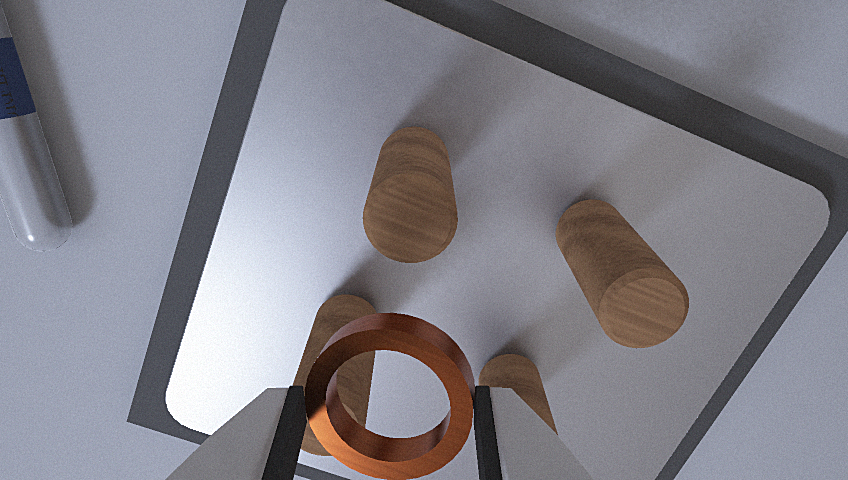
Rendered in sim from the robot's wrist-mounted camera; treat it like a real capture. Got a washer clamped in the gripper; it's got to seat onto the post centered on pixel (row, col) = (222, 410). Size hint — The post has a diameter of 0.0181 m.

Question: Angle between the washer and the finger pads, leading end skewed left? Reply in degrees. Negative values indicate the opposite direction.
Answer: -7
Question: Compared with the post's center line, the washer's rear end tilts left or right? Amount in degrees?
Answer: left, 8 degrees
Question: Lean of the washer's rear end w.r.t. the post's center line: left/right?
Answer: left
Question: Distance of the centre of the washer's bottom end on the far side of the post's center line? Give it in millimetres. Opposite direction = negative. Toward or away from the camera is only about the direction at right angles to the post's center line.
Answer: +24.6
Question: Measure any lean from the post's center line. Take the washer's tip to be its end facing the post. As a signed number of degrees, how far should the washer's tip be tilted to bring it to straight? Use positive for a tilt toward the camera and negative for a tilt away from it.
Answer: +4°
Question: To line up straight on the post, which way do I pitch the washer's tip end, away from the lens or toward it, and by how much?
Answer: Toward the lens, 4°
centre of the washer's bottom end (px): [394, 386]
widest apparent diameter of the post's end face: 81 px
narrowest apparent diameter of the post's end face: 76 px
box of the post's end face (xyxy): [369, 182, 450, 259]
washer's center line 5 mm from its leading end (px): [389, 401]
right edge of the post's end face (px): [450, 224]
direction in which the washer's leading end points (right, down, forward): [0.13, -0.29, 0.95]
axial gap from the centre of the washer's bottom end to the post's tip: 17.4 mm
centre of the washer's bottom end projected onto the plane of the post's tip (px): [398, 336]
